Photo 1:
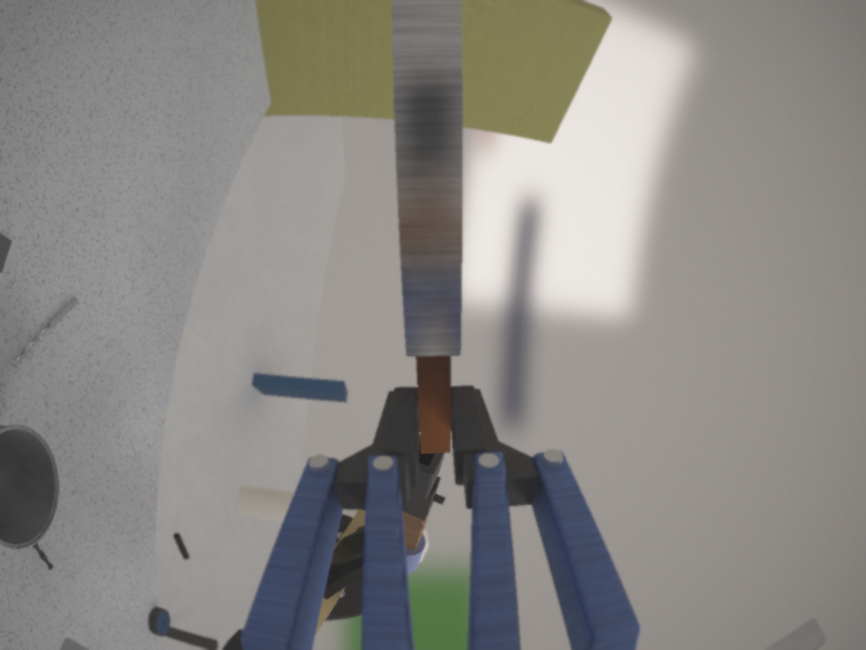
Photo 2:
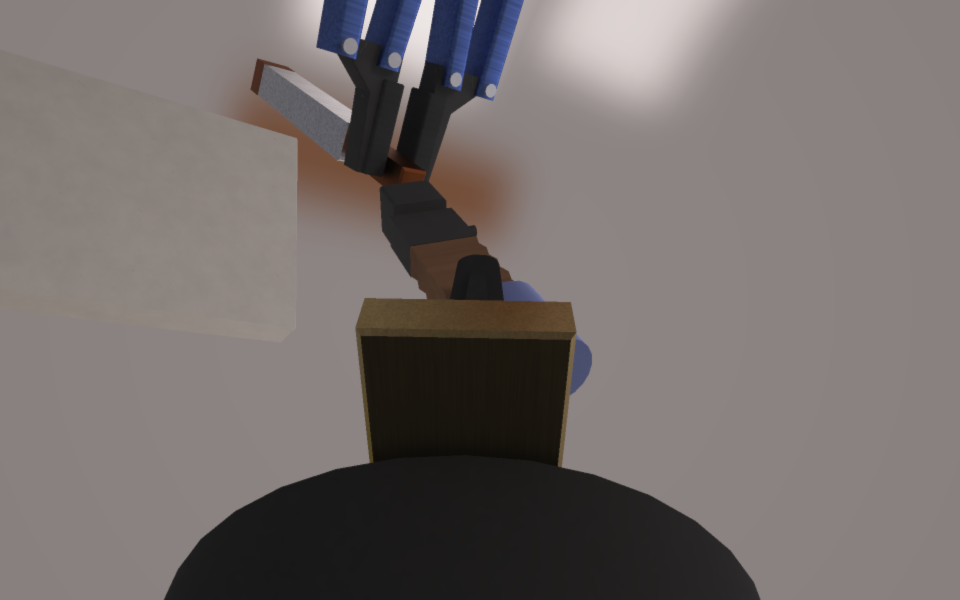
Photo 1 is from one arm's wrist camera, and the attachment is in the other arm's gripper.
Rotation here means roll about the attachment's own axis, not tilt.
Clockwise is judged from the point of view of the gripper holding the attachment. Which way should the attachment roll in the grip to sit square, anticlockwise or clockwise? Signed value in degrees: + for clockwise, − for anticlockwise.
-0.9
